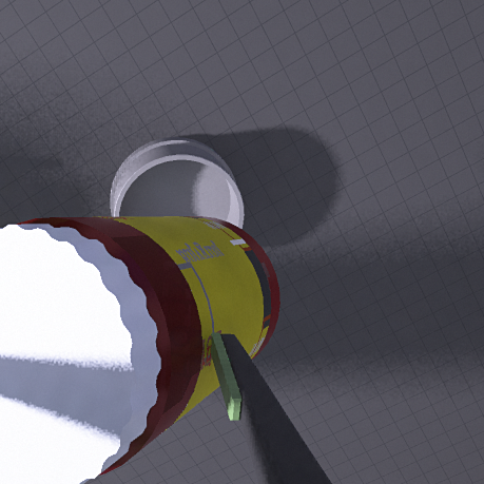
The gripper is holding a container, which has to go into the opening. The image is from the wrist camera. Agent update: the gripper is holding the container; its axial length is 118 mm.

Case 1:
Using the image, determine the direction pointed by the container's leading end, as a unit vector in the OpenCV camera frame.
[0.48, -0.02, 0.88]

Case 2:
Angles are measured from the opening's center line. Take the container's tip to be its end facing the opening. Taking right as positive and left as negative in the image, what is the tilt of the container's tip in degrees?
21°

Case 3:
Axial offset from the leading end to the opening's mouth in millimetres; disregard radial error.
90.2 mm

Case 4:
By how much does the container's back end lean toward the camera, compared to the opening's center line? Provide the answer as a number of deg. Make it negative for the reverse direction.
27

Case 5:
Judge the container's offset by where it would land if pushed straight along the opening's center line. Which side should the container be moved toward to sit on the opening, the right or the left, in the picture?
right

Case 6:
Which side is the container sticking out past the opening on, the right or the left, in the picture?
left

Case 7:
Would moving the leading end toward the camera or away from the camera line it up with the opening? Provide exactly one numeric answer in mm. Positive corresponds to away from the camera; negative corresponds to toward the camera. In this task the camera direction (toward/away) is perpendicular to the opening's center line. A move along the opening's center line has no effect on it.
0.8

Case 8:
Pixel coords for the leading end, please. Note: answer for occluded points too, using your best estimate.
(201, 294)

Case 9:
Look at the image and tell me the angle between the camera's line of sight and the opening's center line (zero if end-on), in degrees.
21°
